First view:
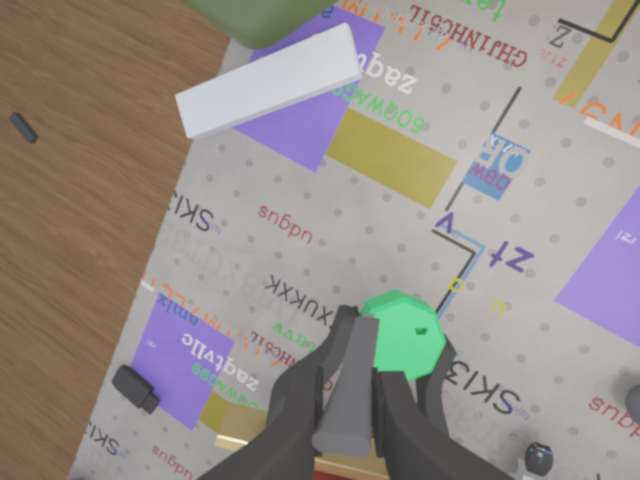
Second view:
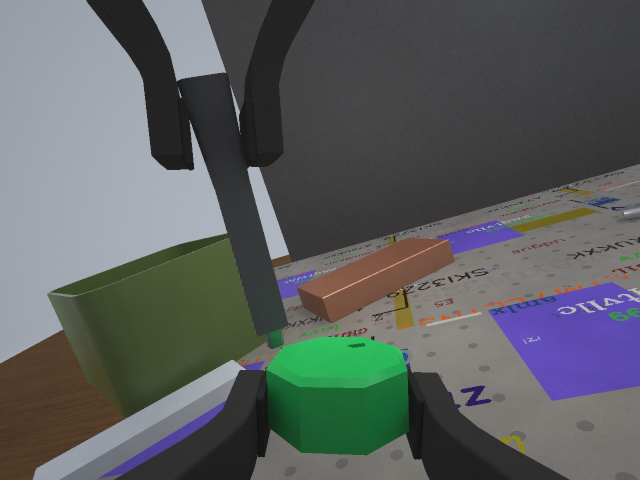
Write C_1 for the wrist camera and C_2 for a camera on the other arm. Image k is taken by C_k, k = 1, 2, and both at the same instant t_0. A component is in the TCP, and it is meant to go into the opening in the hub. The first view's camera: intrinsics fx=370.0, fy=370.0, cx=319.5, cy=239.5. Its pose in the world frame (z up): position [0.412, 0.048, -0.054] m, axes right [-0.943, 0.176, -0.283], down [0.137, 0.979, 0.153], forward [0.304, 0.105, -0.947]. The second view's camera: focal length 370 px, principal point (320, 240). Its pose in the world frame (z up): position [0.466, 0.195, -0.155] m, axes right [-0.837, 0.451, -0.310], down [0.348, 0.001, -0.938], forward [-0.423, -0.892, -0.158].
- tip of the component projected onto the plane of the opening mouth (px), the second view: (276, 348)
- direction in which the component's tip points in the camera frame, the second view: [0.23, 0.96, 0.16]
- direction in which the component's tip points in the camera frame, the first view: [0.21, -0.18, 0.96]
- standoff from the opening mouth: 0.7 mm
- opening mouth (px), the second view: (357, 345)
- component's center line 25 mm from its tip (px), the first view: (362, 344)
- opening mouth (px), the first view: (421, 331)

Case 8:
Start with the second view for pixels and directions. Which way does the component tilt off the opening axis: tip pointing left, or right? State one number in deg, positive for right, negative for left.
12
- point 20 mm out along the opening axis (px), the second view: (354, 273)

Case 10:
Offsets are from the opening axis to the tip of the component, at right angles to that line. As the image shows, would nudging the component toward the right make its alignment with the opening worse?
No

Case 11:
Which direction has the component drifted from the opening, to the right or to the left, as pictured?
It has drifted to the left.

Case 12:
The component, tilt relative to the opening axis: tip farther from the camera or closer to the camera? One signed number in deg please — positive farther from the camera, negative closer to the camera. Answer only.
8
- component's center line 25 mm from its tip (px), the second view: (253, 260)
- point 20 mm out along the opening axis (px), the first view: (437, 351)

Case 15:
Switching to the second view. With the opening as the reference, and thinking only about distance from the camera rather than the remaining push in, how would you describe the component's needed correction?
Closer to the camera
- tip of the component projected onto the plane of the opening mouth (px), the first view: (368, 315)
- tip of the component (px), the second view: (276, 345)
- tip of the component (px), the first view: (369, 316)

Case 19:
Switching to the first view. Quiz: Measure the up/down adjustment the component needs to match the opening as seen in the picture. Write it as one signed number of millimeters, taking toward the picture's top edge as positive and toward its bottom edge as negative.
-6.6 mm

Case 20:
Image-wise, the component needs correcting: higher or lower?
Lower
